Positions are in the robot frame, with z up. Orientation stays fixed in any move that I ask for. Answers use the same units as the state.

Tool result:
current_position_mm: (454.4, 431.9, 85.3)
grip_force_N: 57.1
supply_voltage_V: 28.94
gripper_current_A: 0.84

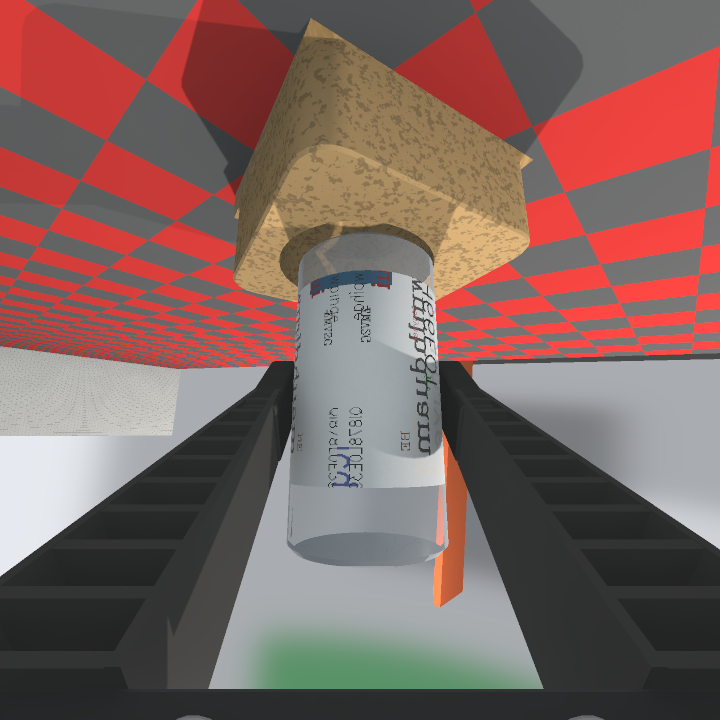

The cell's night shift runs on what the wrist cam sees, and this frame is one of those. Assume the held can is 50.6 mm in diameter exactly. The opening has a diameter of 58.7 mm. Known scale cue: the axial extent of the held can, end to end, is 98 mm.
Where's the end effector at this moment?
(454.4, 431.9, 85.3)

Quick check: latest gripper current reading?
0.84 A
